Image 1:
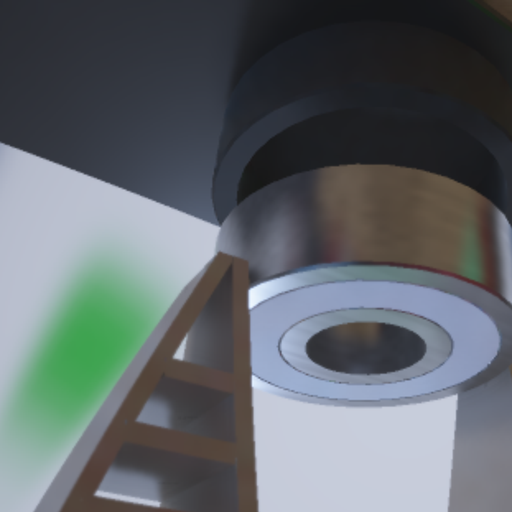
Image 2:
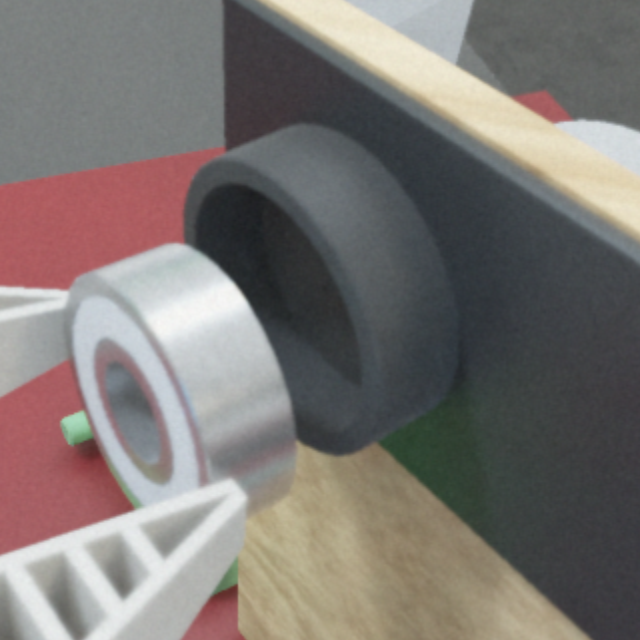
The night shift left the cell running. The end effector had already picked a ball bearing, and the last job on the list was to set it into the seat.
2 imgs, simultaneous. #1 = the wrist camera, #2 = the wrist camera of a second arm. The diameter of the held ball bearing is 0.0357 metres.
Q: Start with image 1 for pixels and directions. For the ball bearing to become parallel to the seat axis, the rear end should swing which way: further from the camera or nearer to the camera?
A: Nearer

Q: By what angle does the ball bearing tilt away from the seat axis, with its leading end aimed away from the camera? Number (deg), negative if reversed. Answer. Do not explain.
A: -4

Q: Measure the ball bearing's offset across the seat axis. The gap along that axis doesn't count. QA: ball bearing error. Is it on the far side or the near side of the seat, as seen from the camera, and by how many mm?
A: Near side, 4.0 mm

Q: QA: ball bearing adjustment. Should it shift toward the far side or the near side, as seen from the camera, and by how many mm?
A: Far side, 4.0 mm
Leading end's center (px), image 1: [365, 261]
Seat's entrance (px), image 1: [372, 208]
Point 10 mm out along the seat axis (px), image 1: [373, 268]
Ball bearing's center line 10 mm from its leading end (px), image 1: [365, 336]
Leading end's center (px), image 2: [212, 377]
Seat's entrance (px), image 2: [272, 311]
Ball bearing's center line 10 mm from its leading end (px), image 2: [144, 407]
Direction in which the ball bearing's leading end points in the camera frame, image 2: [0.82, -0.33, 0.46]
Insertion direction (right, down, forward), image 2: [0.80, -0.39, 0.45]
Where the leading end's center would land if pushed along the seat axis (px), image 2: [286, 339]
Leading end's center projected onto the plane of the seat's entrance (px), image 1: [365, 188]
